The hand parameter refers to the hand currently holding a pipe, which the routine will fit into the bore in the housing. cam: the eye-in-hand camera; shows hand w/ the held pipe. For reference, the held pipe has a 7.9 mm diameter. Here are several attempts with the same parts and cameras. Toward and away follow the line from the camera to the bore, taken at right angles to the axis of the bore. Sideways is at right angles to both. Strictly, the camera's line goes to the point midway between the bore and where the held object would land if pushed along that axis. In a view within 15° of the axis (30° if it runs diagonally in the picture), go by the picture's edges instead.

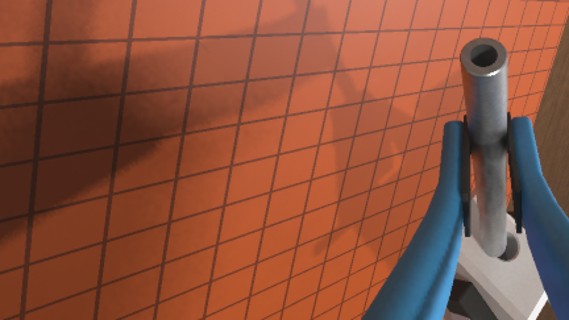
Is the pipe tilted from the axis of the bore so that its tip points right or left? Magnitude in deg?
Right, 15 degrees
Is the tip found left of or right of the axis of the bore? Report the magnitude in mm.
Left, 4 mm
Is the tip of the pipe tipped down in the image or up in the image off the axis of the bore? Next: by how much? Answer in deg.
Up, 2 degrees

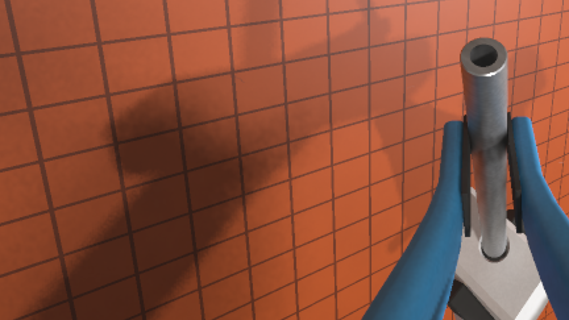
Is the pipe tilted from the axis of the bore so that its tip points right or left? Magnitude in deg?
0 degrees
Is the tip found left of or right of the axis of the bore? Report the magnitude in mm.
0 mm
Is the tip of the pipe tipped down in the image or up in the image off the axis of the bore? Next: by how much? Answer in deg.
0 degrees

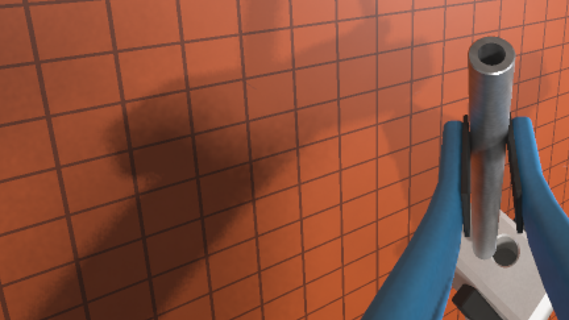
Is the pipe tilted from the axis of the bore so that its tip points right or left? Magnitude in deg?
Left, 3 degrees
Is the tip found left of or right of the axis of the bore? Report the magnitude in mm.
Left, 7 mm
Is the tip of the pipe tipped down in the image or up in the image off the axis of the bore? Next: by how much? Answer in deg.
0 degrees

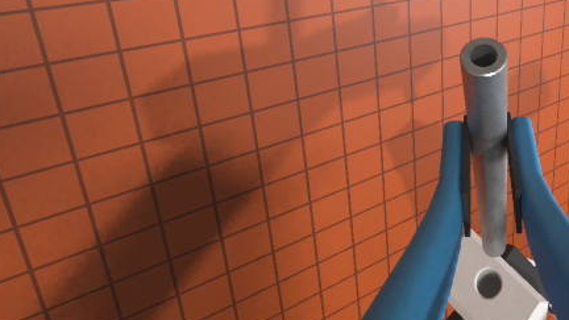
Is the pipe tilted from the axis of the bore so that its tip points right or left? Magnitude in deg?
Left, 3 degrees
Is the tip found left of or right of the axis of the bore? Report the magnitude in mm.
Right, 4 mm
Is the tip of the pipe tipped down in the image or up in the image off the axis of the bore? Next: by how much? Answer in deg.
Down, 2 degrees

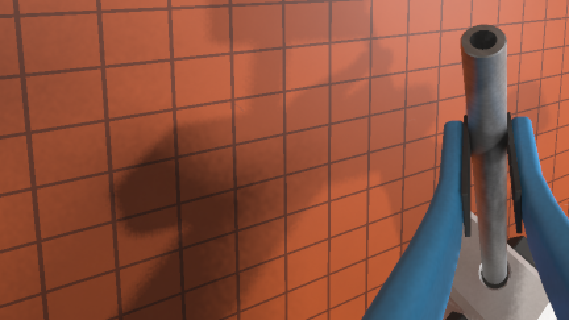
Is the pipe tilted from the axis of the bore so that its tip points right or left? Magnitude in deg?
0 degrees
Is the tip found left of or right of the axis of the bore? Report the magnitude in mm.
0 mm
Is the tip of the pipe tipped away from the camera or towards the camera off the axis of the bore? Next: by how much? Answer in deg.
0 degrees

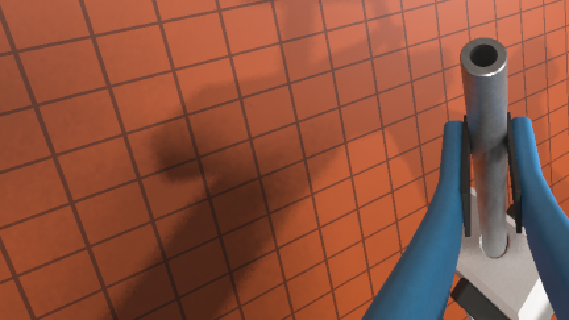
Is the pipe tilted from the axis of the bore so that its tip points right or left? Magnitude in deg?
Left, 7 degrees

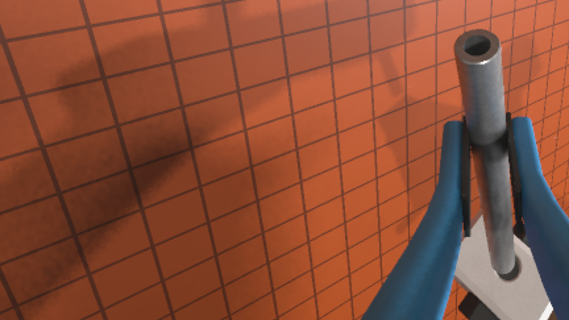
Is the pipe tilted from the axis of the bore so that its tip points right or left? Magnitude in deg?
Right, 3 degrees
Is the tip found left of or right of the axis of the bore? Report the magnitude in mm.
Left, 2 mm
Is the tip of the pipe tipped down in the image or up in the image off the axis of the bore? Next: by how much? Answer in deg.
Down, 10 degrees

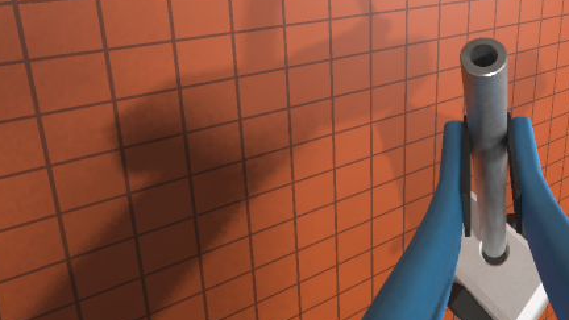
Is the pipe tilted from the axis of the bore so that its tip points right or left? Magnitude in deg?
0 degrees
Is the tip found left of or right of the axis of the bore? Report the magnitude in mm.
0 mm
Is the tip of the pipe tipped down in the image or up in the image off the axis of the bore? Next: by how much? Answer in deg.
0 degrees
